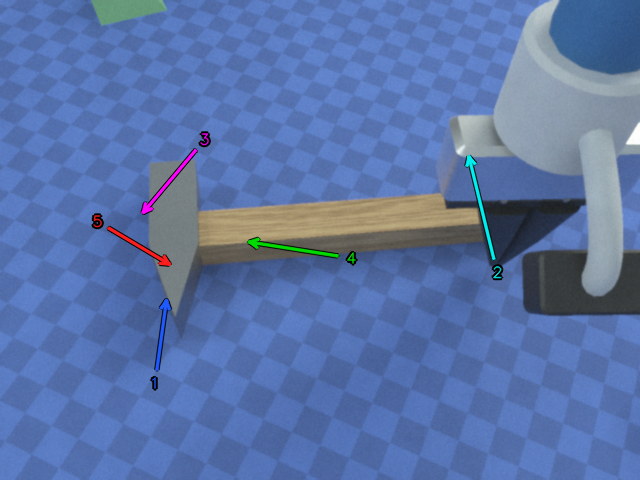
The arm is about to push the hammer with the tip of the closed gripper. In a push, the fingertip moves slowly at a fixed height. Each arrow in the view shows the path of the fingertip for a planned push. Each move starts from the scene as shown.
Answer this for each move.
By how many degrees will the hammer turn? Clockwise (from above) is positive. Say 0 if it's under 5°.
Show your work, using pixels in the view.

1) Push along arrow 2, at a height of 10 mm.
Center of mass: (196, 231)
Path: (493, 258) to (469, 156)
Looking along the push, its line passes 186 mm right of the center of mass.
Pushing on the right turns it counterclockwise.
Answer: -21

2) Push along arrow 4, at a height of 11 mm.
Center of mass: (196, 231)
Path: (337, 255) to (249, 242)
The line of the push goes through the center of mass.
The fingertip meets that side 74° from head-on, so it slides along it, and the force ends up right of the center of mass.
That turns it counterclockwise.
Answer: -15
